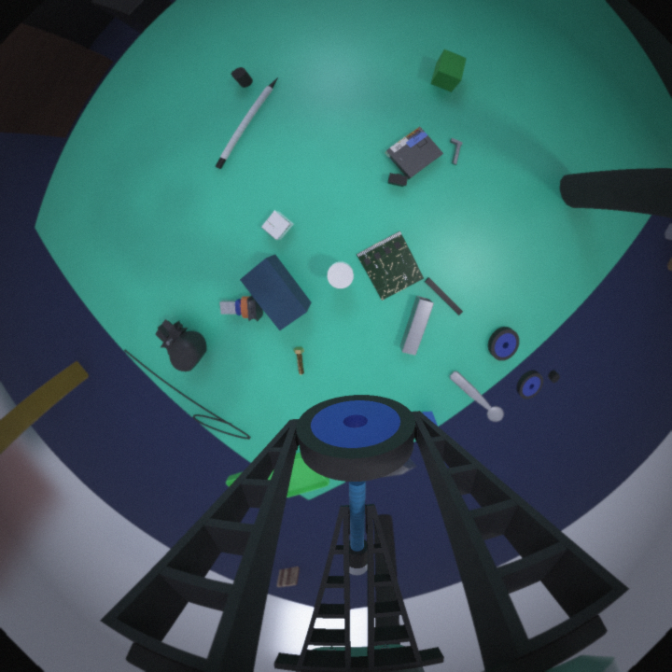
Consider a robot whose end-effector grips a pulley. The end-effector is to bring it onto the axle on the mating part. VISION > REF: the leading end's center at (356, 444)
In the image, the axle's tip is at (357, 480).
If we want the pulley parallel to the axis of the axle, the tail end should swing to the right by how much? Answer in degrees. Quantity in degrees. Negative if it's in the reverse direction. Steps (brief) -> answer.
Leading end at (356, 444)
10 mm back along its center line: (355, 425)
If it were straight, that would be at (356, 425)
The difference has a component of 0.7 px to the left
At about 2.35 px/mm, that's 0.7 / 2.35 = 0.3 mm
Its tail end leans asin(0.3 / 10) = 2° that way, so its leading end points to the right
So: 2
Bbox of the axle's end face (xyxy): [348, 475, 365, 486]
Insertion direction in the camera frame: [0.05, 0.97, 0.24]
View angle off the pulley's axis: 53°
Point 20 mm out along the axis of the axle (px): (356, 449)
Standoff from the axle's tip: 24.7 mm
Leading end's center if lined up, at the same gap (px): (356, 441)
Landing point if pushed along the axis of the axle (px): (357, 483)
